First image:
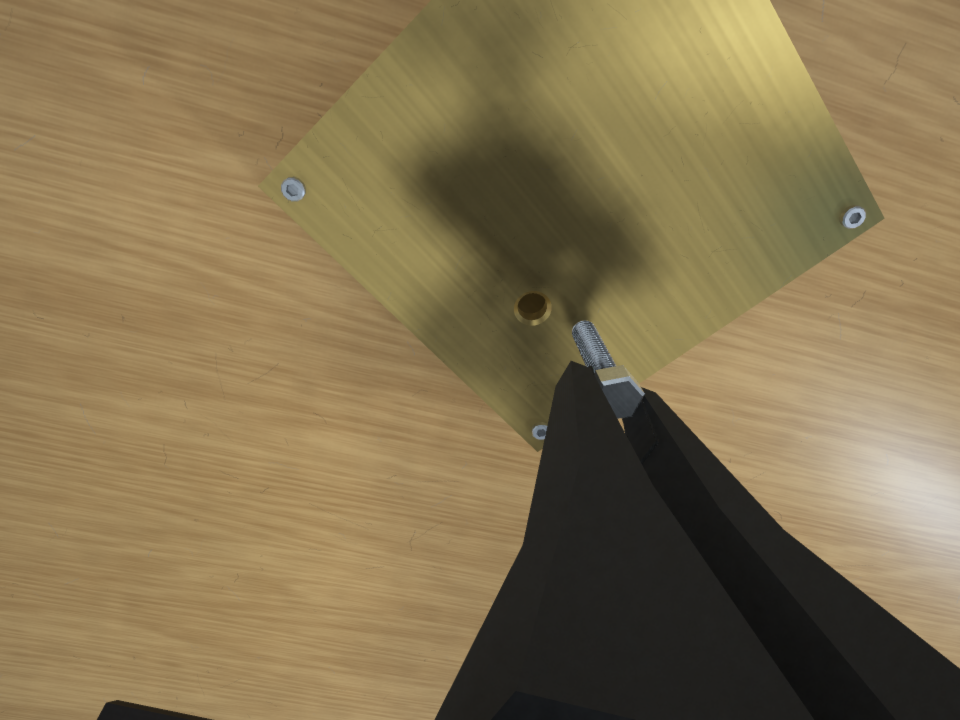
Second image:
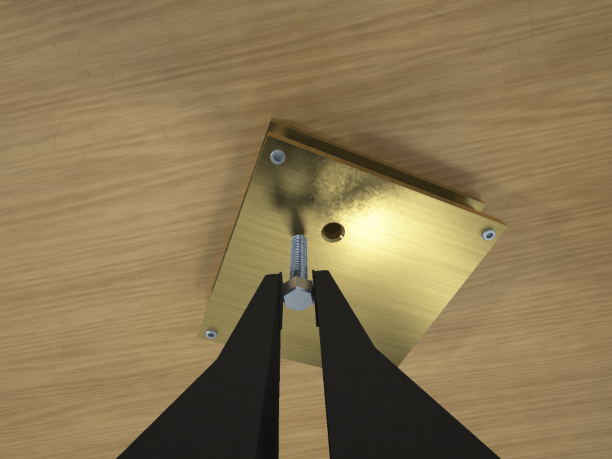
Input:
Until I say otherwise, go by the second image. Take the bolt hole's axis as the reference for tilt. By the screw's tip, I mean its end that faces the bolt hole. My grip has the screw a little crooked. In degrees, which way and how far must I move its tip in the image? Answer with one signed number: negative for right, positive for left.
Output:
2°
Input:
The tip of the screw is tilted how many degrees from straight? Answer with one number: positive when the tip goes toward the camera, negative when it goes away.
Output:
+2°
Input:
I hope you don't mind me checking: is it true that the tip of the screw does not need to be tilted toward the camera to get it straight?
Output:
Yes
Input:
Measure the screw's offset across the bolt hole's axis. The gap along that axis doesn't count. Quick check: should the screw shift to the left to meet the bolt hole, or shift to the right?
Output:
It should shift to the right.
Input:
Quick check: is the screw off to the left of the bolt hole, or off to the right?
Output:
It's off to the left.
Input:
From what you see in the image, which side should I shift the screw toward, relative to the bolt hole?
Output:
The right
